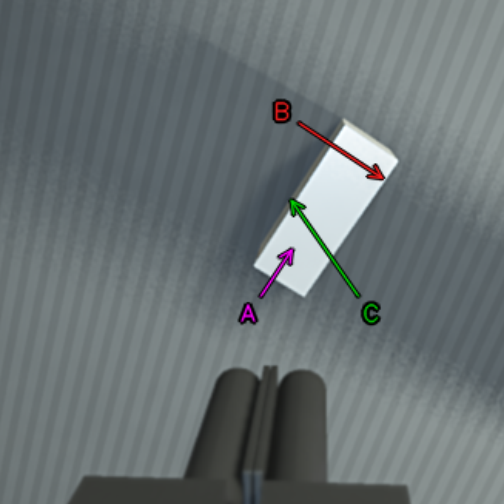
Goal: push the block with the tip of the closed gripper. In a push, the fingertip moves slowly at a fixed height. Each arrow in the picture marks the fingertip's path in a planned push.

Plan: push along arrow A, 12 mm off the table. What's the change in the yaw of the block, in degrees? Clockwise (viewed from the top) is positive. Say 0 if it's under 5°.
0
